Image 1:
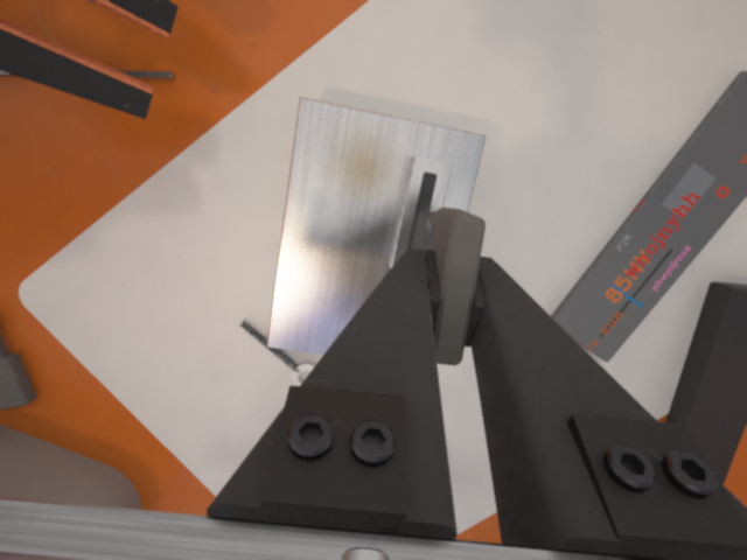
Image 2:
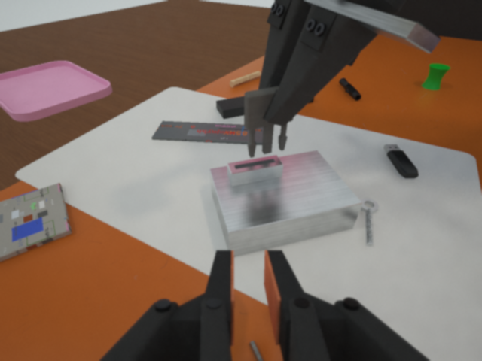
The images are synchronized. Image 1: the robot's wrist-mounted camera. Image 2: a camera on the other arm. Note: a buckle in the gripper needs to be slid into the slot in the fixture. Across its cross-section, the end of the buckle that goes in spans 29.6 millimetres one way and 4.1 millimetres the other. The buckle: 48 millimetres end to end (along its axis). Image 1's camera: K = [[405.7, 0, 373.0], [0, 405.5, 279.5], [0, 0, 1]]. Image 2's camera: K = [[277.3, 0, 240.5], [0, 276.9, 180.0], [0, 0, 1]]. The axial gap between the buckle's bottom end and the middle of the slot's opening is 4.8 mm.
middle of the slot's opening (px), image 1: (420, 218)
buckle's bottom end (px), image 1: (429, 253)
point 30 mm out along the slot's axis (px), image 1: (436, 231)
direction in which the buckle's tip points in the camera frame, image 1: [0.01, -0.25, 0.97]
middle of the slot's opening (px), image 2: (255, 163)
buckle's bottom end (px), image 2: (266, 152)
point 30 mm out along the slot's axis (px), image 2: (256, 126)
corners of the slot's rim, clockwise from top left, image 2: (234, 165), (273, 158), (275, 162), (235, 169)
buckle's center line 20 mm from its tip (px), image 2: (268, 128)
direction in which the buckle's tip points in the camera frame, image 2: [0.00, 0.74, 0.68]
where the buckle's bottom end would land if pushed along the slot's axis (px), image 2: (266, 157)
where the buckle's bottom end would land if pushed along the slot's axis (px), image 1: (427, 250)
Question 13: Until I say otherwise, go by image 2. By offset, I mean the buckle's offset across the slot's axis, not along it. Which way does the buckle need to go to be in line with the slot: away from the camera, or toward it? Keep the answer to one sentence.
It needs to go toward the camera.
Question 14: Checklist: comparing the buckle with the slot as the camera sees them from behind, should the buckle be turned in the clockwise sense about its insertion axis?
Yes
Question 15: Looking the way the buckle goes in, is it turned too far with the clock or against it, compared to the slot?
Against it
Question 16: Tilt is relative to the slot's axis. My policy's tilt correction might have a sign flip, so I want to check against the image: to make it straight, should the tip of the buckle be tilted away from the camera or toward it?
The tip should be tilted toward the camera.
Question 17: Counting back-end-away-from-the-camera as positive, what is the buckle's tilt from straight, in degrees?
-2 degrees
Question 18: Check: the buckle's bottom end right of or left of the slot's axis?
right
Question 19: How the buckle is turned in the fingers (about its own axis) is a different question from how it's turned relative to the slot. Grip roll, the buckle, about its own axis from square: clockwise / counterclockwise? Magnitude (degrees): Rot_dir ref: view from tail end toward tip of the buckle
0 degrees
